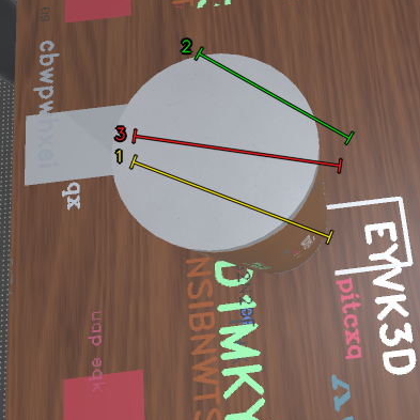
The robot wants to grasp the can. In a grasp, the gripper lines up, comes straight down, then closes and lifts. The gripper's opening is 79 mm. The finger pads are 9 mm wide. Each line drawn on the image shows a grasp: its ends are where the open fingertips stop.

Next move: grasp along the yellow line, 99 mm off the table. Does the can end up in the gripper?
Yes.
